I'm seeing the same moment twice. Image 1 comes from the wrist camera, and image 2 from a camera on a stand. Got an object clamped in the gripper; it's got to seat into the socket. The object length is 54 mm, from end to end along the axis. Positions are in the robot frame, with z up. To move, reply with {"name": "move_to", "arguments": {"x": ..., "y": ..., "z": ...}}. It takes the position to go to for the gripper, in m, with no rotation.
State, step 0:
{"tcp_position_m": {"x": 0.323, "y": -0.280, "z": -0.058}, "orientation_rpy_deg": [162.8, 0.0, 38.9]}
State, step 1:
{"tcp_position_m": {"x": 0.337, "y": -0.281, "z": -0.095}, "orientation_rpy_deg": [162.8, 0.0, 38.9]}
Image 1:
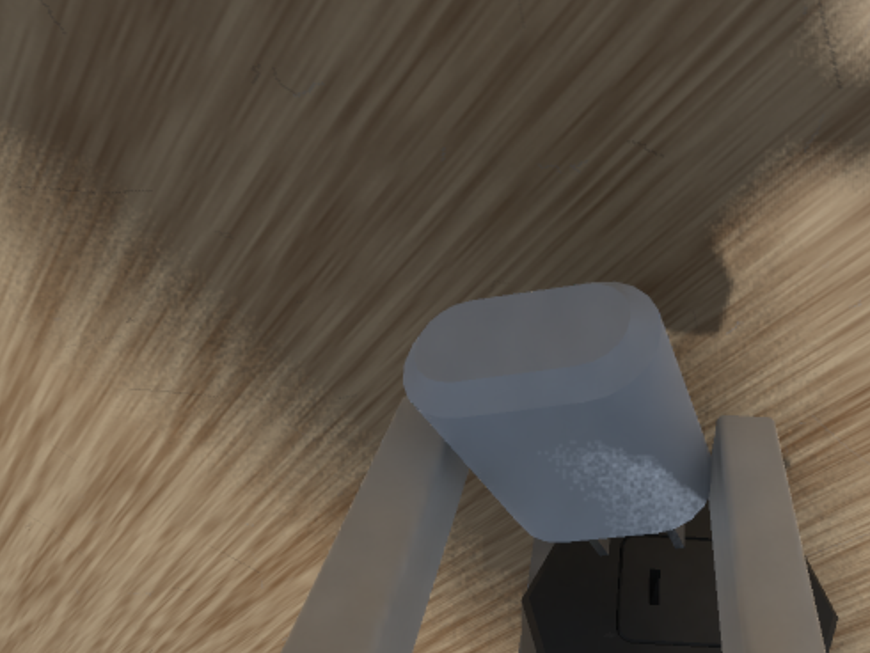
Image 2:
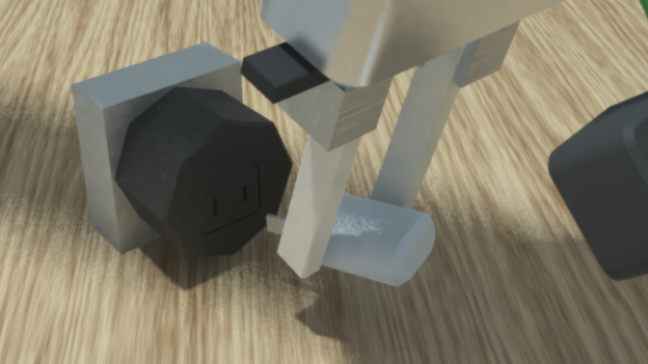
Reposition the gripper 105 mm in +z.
{"name": "move_to", "arguments": {"x": 0.337, "y": -0.281, "z": 0.010}}
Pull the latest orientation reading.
[162.8, 0.0, 38.9]
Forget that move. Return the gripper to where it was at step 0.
{"name": "move_to", "arguments": {"x": 0.323, "y": -0.280, "z": -0.058}}
